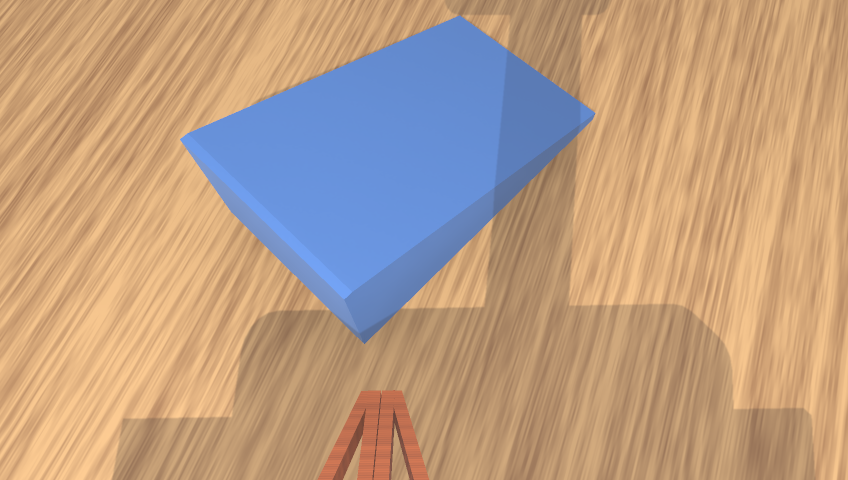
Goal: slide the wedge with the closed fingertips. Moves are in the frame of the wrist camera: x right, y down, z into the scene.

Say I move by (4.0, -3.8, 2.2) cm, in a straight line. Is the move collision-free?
Yes.

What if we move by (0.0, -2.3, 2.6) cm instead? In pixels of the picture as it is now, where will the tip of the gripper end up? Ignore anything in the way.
(389, 275)

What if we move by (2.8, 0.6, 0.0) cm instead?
(523, 429)

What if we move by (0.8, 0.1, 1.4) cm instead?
(421, 386)

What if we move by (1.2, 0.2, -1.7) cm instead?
(445, 437)
